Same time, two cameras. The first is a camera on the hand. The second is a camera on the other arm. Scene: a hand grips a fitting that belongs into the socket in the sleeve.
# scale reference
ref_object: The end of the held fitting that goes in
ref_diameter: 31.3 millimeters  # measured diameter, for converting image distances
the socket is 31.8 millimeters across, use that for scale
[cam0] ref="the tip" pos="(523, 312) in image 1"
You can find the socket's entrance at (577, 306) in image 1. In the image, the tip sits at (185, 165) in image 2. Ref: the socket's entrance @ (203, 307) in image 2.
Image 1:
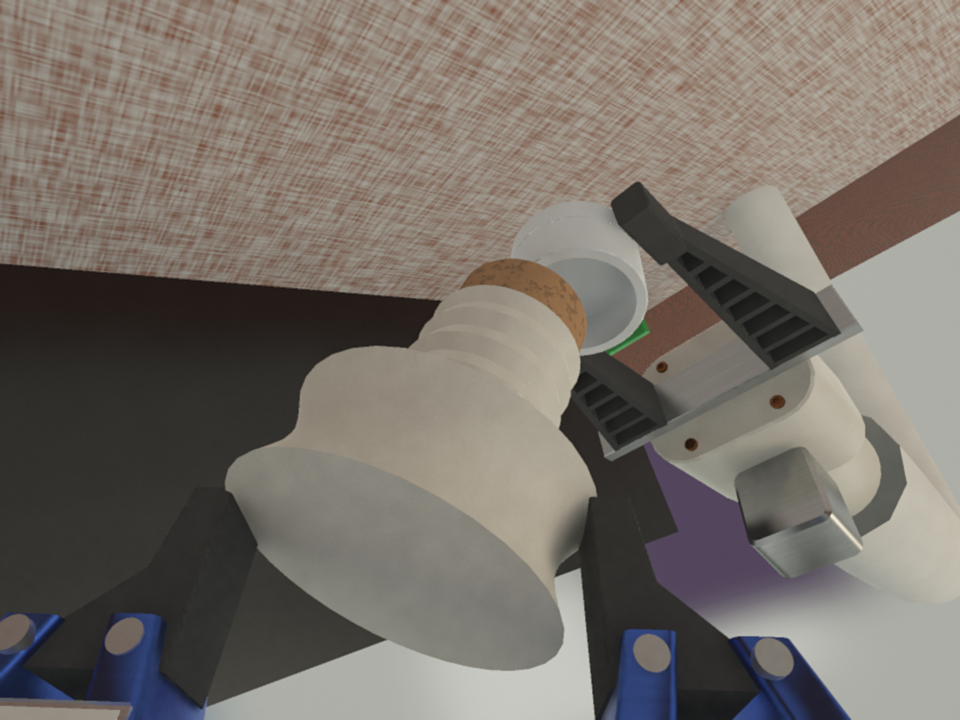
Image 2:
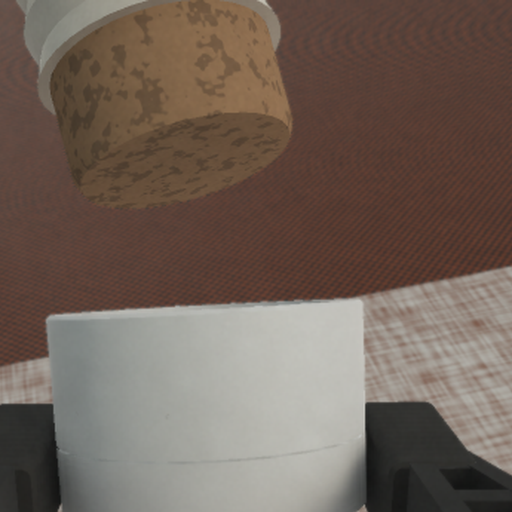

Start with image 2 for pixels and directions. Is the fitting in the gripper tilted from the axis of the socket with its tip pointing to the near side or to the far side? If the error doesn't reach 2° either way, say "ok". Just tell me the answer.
Near side

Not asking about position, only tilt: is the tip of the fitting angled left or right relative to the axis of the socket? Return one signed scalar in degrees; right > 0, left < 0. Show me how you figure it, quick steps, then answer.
Tip at (185, 165)
20 mm back along its center line: (149, 28)
If it were straight, that would be at (177, 10)
The difference has a component of 29.2 px left
At about 7.31 px/mm, that's 29.2 / 7.31 = 4.0 mm
Its rear end leans asin(4.0 / 20) = 12° that way, so its tip points right
Answer: 12

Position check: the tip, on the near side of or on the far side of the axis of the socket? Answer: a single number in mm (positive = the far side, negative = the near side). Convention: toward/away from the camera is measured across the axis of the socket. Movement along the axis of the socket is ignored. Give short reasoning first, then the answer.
Image 2: tip at (185, 165), socket at (203, 307)
Image 1: tip at (523, 312), socket at (577, 306)
Let g be the gap along the axis, d the offset away from image 2's camera, and s the offset to the right in image 2
s ≈ -1.4 mm
In image 2 it looks 19.5 mm out along the axis: 1.0 g + 0.02 d = 19.5
In image 1 it looks 0.4 mm out along the axis: 0.63 g - 0.63 d - 0.46 s = 0.4
Solving: g = 19.1 mm, d = 19.5 mm
Answer: 19.5
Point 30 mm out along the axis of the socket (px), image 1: (582, 385)
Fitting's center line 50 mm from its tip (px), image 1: (436, 476)
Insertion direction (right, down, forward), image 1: [0.07, -0.69, 0.72]
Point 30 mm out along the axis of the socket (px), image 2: (190, 42)
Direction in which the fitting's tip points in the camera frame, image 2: [0.25, 0.97, -0.04]
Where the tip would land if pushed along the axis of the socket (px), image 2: (193, 305)
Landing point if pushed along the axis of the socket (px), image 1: (524, 266)
